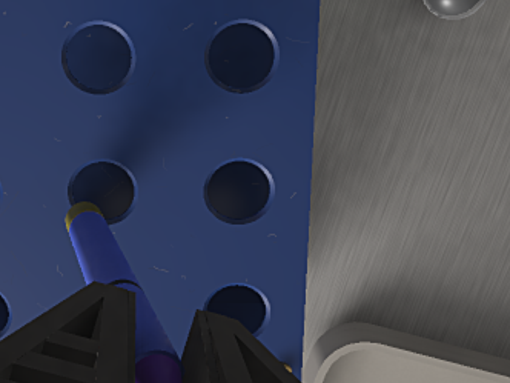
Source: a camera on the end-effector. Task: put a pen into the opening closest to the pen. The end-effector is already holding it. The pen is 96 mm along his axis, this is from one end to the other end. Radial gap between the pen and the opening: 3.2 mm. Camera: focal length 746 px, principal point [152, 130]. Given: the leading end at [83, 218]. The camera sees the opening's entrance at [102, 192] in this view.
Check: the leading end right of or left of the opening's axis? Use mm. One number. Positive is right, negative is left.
-3.0
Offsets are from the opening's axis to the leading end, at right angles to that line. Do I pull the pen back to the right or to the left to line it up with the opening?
right
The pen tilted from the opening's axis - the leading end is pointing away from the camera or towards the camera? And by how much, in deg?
Away, 10°
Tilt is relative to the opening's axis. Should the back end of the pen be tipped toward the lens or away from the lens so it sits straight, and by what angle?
Away from the lens, 10°
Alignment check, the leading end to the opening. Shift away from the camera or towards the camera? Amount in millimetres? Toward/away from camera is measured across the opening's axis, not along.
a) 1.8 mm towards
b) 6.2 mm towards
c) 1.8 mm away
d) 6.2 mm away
b
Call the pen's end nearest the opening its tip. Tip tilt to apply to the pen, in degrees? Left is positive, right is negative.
-11°
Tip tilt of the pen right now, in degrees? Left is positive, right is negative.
+11°
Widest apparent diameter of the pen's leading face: 28 px
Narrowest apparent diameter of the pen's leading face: 27 px
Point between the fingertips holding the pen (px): [150, 352]
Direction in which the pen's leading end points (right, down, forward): [-0.21, -0.16, 0.96]
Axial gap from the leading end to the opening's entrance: 3.6 mm
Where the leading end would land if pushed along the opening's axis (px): [84, 212]
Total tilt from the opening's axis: 15°
